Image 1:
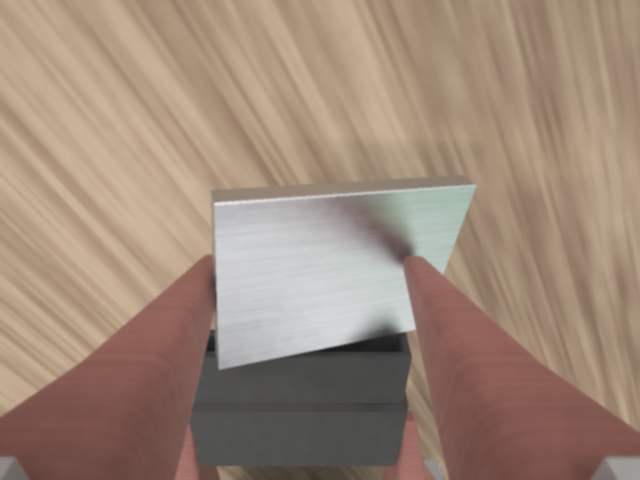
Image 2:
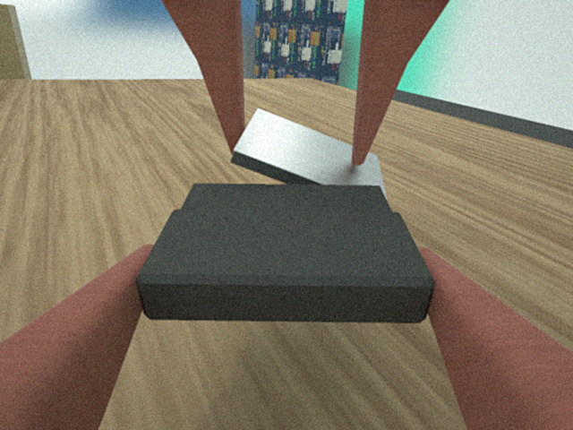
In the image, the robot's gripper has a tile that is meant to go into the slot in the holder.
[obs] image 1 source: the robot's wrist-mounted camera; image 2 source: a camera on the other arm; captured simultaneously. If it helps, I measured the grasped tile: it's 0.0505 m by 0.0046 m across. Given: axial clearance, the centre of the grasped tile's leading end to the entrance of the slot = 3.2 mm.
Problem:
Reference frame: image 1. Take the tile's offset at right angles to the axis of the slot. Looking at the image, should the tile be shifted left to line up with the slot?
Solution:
Yes
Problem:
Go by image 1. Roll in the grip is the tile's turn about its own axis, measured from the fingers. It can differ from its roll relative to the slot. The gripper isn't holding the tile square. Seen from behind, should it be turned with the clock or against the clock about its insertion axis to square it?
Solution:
It should be turned with the clock.
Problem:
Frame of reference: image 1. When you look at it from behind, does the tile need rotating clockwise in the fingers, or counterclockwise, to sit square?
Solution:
clockwise
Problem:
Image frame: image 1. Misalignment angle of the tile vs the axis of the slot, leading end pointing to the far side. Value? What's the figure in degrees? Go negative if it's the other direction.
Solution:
2.6
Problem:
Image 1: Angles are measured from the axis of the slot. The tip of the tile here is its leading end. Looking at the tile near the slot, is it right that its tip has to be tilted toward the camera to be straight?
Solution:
Yes
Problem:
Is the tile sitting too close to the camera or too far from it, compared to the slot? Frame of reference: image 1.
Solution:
Too close
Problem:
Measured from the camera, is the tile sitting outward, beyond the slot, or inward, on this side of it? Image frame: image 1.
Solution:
Inward
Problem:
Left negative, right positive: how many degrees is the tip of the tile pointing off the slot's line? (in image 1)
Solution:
-6.0°
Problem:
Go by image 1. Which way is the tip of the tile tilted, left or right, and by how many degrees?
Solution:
Left, 6.0 degrees
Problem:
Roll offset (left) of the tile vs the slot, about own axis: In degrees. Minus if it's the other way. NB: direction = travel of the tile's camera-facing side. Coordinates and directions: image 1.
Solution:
-19.4
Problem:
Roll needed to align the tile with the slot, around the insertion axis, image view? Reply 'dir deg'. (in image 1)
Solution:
cw 19.4
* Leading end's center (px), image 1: [326, 340]
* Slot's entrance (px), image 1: [296, 342]
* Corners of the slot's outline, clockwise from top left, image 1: [194, 334], [398, 335], [402, 350], [189, 349]
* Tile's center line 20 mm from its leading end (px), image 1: [338, 275]
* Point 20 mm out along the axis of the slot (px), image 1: [295, 277]
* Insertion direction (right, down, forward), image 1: [-0.01, 0.84, 0.54]
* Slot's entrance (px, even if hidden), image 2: [286, 197]
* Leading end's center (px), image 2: [310, 186]
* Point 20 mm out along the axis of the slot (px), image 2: [286, 170]
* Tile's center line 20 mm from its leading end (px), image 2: [313, 159]
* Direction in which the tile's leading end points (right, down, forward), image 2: [-0.11, 0.54, -0.84]
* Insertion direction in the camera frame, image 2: [-0.01, 0.50, -0.86]
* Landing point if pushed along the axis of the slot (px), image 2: [310, 190]
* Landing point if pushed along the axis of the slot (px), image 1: [326, 349]
